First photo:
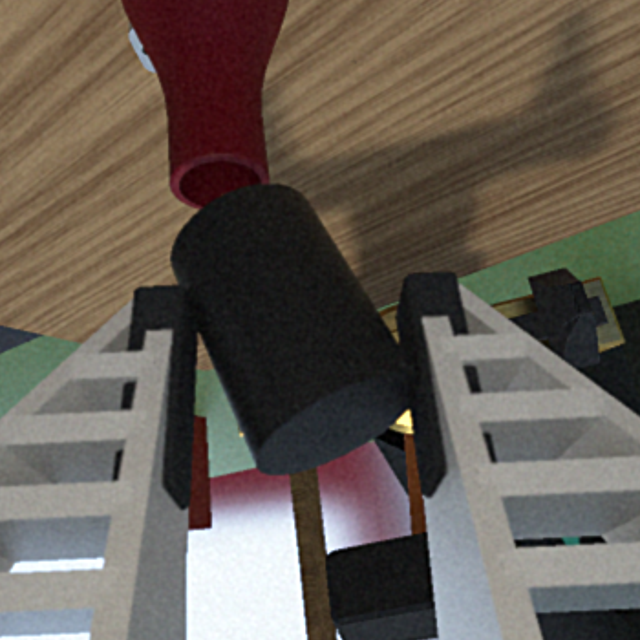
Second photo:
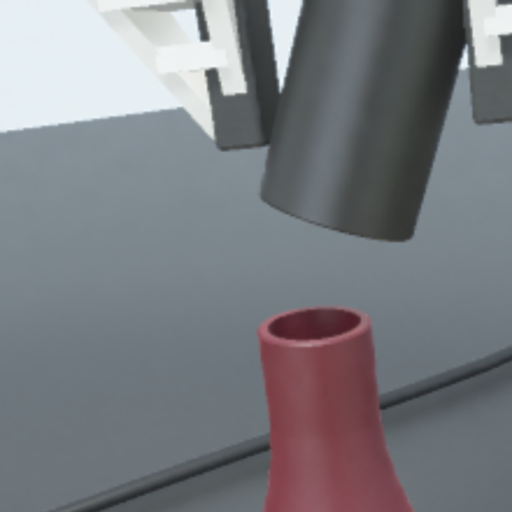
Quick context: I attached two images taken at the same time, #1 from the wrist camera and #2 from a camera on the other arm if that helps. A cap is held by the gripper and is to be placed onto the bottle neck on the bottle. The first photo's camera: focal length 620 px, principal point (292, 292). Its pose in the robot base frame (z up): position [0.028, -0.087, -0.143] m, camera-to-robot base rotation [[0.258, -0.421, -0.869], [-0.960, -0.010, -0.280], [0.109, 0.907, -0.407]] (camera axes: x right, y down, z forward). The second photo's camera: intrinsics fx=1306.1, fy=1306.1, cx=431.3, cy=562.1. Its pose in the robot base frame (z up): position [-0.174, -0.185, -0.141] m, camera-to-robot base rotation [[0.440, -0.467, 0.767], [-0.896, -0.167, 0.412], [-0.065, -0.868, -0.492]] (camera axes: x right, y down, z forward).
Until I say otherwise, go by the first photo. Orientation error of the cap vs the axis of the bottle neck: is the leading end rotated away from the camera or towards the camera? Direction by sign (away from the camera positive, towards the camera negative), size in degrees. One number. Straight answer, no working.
11
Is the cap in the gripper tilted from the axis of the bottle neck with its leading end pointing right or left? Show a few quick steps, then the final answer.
Leading end at (243, 240)
20 mm back along its center line: (311, 369)
If it were straight, that would be at (256, 395)
The difference has a component of 54.6 px right
At about 8.99 px/mm, that's 54.6 / 8.99 = 6.1 mm
Its tail end leans asin(6.1 / 20) = 18° that way, so its leading end points left
Answer: left
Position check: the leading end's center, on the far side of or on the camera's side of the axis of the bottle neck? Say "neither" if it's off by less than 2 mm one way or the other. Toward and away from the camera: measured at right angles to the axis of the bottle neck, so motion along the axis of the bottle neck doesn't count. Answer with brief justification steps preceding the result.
The first photo: leading end at (243, 240), bottle neck at (220, 185)
The second photo: leading end at (335, 216), bottle neck at (314, 324)
Let g be the gap along the axis, d the offset away from the first photo's camera, and s the offset to the right in the first photo
s ≈ 2.5 mm
In the first photo it looks 6.9 mm out along the axis: 0.83 g + 0.56 d - 0.01 s = 6.9
In the second photo it looks 12.4 mm out along the axis: 0.95 g - 0.3 d - 0.11 s = 12.4
Solving: g = 11.7 mm, d = -5.0 mm
Answer: camera's side
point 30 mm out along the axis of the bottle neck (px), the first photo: (235, 393)
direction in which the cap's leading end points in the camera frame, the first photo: [-0.41, -0.75, 0.52]
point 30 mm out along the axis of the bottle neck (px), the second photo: (284, 64)
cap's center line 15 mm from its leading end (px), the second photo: (368, 89)
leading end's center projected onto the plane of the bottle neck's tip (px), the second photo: (345, 310)
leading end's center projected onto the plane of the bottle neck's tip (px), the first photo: (236, 163)
